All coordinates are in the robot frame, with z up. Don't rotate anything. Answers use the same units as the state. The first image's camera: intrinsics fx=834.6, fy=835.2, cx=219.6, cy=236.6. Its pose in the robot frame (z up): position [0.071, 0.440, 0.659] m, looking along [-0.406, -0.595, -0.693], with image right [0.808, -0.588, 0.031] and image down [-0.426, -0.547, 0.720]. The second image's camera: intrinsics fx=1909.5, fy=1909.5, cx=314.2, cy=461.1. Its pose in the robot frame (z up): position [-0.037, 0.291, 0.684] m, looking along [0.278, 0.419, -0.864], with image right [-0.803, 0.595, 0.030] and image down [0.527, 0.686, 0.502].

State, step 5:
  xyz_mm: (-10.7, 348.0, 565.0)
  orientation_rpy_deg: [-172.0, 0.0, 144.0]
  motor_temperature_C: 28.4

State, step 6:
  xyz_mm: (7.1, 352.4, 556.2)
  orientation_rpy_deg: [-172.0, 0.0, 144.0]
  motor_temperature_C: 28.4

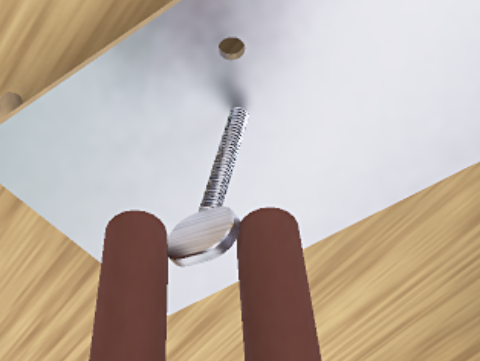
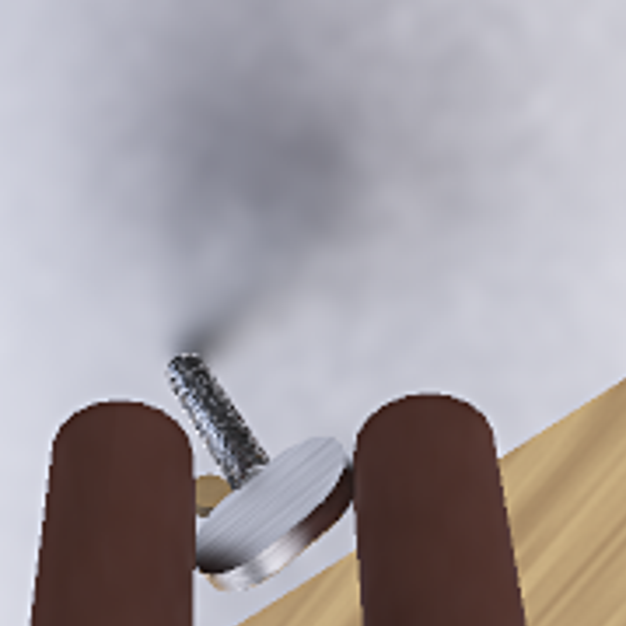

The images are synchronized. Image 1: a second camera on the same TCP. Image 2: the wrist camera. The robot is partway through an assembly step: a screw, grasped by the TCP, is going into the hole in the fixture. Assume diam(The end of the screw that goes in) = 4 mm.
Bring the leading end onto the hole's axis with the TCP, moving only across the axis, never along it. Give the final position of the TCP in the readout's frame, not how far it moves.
(14.2, 365.0, 556.2)
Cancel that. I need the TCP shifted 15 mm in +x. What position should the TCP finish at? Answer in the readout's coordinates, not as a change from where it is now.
(22.1, 352.4, 556.2)
